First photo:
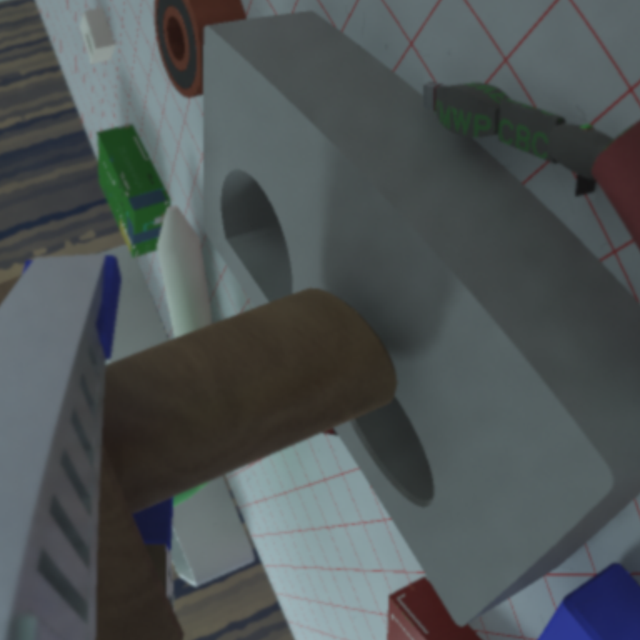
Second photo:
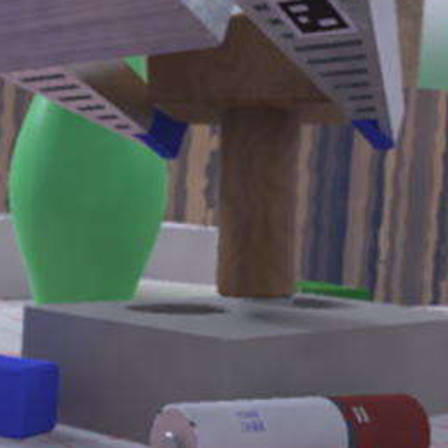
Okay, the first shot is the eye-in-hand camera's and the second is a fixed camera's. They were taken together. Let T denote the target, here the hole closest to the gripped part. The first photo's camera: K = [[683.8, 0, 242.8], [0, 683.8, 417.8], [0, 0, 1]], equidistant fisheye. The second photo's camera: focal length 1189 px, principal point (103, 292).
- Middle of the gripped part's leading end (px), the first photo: (345, 342)
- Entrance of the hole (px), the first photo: (378, 423)
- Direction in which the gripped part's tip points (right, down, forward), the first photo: [0.90, -0.37, 0.21]

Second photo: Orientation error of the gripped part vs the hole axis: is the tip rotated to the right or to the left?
Right
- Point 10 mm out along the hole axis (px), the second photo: (184, 273)

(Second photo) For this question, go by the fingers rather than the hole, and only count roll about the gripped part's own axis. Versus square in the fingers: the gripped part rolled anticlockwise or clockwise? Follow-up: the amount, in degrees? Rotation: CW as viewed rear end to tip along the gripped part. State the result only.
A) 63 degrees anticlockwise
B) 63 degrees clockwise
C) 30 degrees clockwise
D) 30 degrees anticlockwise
D
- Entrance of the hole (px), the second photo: (182, 308)
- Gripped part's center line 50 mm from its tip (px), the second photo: (260, 117)

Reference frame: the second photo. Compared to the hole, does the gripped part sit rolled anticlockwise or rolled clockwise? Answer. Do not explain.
Anticlockwise
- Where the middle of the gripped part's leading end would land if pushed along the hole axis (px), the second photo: (254, 314)

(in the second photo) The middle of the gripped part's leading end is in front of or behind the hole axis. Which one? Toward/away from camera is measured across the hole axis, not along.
In front

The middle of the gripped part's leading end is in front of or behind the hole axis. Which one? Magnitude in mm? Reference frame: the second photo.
In front, 1.5 mm

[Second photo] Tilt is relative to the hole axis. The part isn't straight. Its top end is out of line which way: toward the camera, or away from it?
away

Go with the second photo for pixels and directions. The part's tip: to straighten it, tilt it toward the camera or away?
Away, by 3°.
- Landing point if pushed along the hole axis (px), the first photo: (367, 334)
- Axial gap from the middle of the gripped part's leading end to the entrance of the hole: 5.1 mm
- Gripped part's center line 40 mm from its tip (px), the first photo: (154, 419)
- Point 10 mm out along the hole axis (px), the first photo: (338, 440)
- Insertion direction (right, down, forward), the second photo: [-0.06, 0.99, 0.09]
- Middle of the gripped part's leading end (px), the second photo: (255, 296)
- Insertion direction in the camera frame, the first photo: [0.90, -0.35, 0.27]
